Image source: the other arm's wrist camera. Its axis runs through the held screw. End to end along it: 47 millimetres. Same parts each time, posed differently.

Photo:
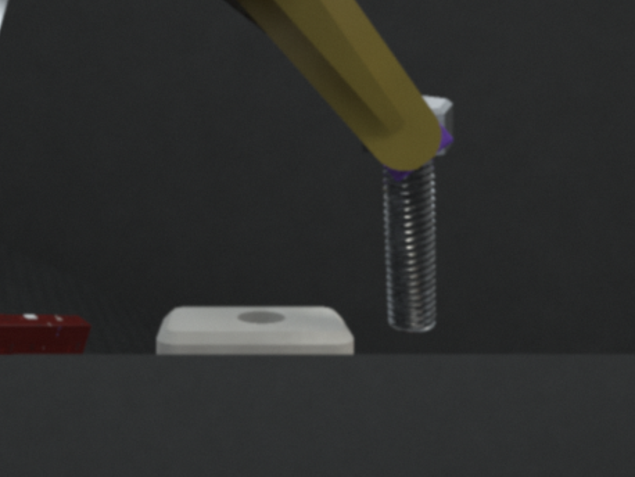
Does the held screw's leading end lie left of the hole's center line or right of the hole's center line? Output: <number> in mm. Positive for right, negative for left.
32
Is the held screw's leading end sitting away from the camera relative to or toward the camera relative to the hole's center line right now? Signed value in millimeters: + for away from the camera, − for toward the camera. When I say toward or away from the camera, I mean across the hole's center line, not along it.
-5

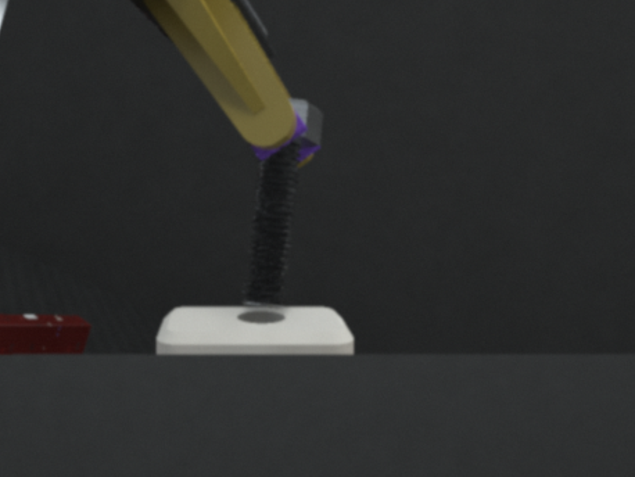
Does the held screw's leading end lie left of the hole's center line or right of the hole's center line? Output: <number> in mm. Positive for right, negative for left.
0
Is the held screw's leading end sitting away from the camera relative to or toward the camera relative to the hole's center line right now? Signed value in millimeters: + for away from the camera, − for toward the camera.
2

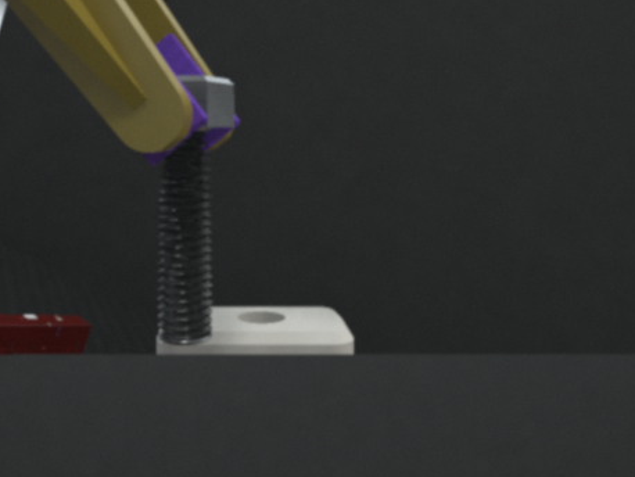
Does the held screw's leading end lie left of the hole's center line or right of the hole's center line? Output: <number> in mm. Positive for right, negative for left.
-15
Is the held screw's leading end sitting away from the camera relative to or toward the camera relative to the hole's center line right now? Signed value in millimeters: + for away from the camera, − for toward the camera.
-28

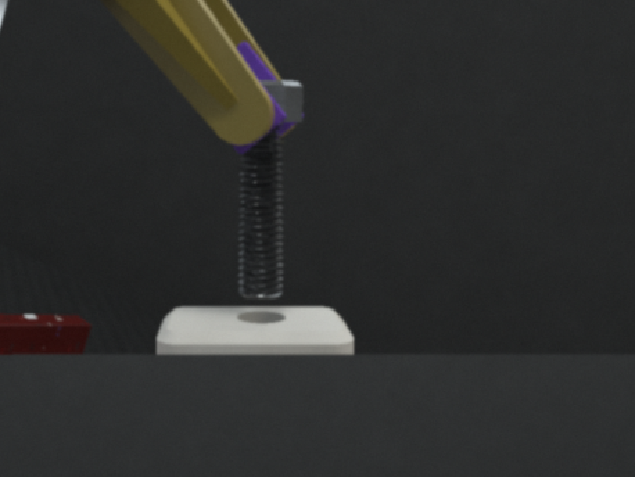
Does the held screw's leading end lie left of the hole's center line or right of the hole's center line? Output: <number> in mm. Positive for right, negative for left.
0
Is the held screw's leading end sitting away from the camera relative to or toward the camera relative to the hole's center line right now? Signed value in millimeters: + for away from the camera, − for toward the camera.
0

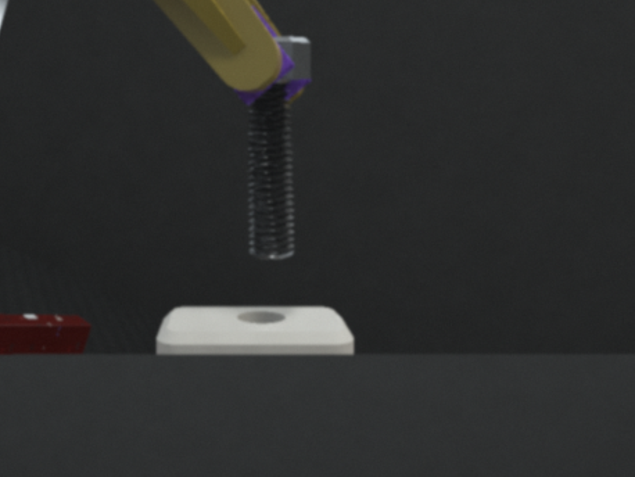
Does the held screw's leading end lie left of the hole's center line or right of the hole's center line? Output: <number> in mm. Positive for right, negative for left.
2
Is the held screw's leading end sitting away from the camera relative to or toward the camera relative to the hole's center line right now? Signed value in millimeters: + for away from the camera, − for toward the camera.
-1

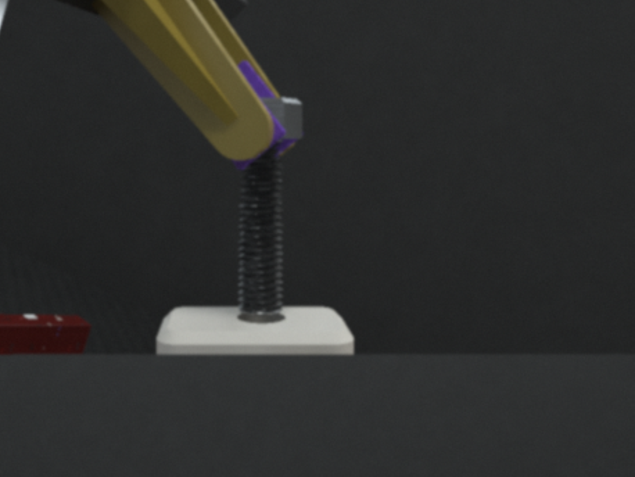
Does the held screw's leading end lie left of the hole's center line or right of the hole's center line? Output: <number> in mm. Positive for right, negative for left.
0
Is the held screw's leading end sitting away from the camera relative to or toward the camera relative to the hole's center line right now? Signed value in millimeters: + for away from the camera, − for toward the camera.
0

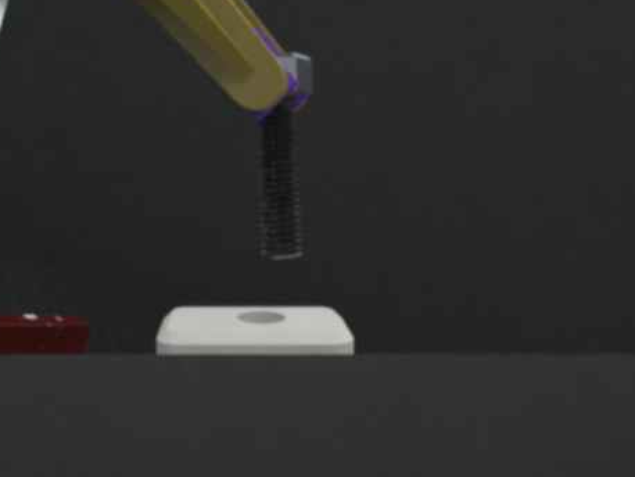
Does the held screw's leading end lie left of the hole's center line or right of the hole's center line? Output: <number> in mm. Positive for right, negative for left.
5
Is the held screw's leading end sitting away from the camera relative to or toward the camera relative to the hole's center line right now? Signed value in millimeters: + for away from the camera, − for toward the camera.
10

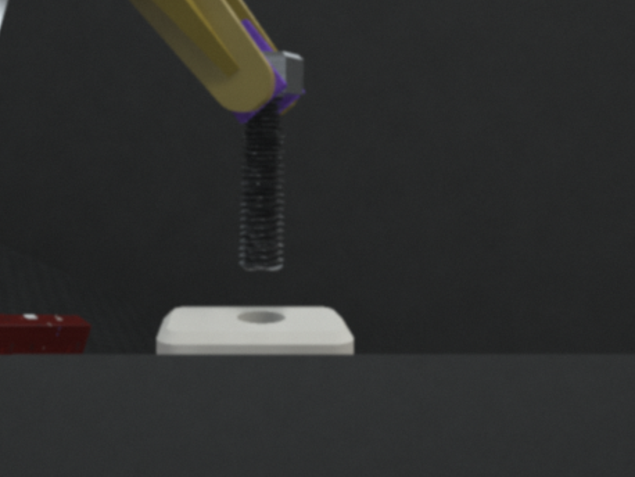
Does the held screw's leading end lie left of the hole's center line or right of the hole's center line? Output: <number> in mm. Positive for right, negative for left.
0
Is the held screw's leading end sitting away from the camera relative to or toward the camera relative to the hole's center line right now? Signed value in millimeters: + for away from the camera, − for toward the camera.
0
